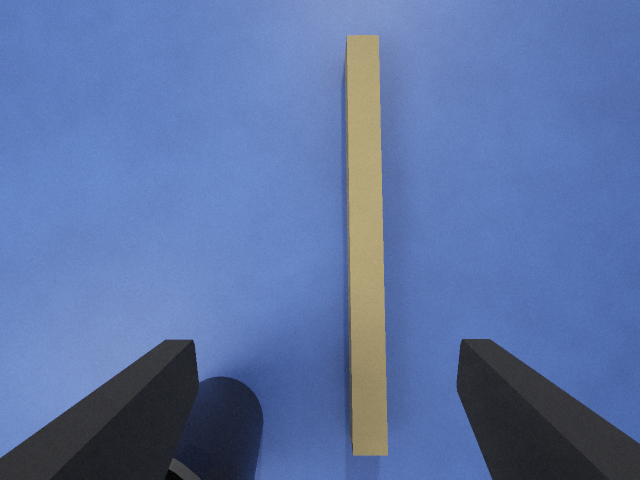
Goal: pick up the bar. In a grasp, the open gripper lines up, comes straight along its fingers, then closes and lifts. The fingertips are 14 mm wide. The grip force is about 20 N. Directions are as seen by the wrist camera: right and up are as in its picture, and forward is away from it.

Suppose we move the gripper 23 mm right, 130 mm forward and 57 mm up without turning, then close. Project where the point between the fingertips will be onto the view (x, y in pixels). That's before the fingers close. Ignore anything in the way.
(359, 199)

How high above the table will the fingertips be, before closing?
8 mm

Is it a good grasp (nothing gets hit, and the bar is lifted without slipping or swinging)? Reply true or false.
true
